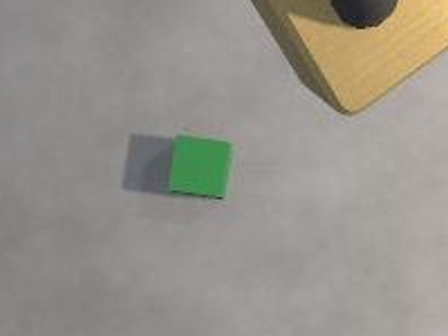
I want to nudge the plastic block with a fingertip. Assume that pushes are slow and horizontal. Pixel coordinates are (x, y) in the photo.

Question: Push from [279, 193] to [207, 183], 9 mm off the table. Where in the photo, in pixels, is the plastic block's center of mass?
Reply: [201, 167]

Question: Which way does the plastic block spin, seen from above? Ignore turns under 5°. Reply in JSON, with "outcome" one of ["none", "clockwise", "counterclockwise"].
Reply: {"outcome": "clockwise"}
